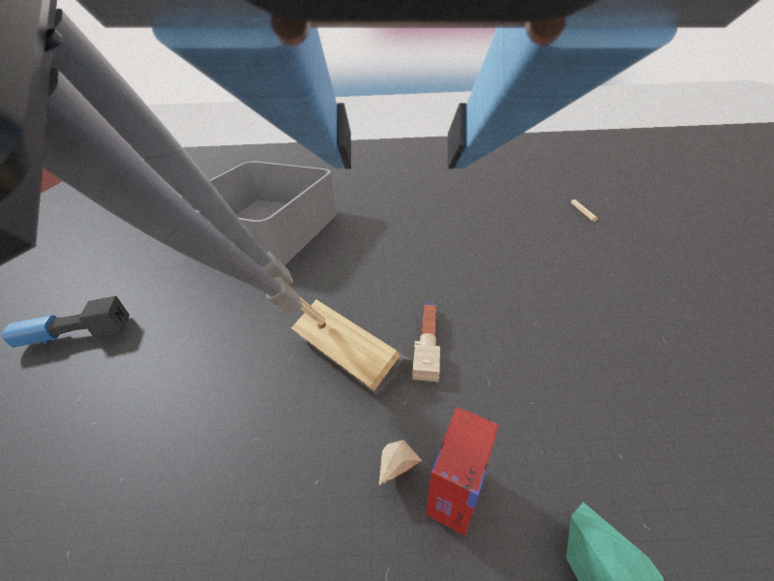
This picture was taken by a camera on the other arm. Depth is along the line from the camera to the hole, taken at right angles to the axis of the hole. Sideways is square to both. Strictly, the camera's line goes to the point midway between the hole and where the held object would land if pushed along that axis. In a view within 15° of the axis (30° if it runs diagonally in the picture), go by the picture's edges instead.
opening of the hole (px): [321, 324]
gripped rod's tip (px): [322, 321]
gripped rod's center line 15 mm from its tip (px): [306, 308]
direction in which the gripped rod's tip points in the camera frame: [0.48, 0.56, 0.68]
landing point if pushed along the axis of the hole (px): [325, 324]
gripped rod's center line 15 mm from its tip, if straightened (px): [311, 308]
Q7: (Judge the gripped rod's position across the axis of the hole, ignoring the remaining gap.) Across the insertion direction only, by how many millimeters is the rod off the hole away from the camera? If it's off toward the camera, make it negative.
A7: -2.3 mm
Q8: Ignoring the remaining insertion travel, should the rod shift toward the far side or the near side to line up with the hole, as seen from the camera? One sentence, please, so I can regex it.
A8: It should shift toward the far side.
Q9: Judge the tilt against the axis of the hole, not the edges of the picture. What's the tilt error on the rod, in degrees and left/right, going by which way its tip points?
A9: 6.5° right
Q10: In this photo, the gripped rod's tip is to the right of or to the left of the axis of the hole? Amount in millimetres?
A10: right, 1.7 mm
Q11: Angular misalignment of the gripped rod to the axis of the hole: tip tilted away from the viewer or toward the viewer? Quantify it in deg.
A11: toward, 12.0 degrees
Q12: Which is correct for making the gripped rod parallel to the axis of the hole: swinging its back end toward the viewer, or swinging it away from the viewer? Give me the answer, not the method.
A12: toward
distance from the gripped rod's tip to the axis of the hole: 2.9 mm
